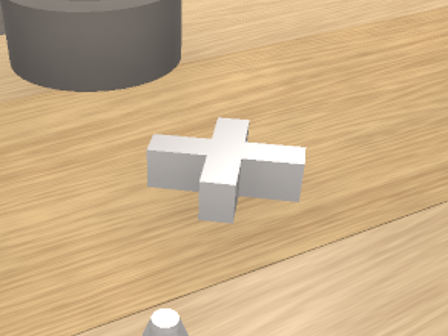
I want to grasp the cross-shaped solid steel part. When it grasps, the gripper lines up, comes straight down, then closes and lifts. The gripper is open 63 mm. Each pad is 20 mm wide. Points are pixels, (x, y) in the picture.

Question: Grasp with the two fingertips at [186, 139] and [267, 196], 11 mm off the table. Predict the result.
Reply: It's held firmly, and lifts cleanly.
